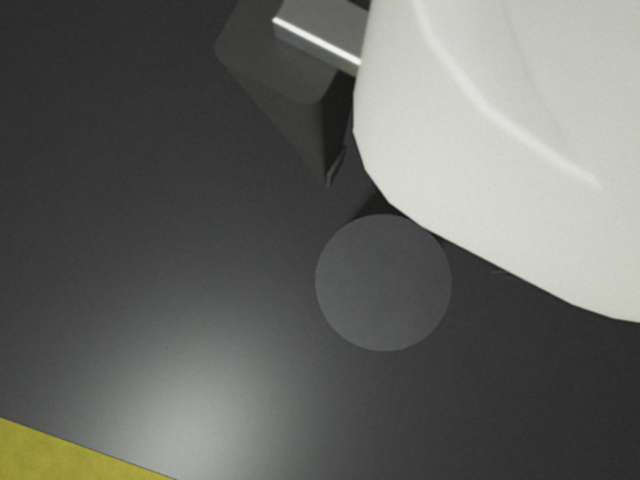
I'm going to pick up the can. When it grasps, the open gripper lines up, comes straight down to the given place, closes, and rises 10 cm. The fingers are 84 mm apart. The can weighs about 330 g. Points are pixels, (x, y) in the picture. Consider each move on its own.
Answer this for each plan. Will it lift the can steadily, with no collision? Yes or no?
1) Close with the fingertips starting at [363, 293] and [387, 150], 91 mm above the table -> No
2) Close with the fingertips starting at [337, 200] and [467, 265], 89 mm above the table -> No
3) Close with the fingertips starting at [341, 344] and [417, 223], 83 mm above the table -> Yes
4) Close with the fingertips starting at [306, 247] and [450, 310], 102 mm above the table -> Yes
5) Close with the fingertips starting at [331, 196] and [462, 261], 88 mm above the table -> No
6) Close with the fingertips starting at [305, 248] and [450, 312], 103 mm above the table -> Yes
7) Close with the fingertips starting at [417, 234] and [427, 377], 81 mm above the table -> No
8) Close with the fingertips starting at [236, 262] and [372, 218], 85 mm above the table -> No
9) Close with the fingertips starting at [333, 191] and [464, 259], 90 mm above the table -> No
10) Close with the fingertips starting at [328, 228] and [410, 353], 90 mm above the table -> Yes
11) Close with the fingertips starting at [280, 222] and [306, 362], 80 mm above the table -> No
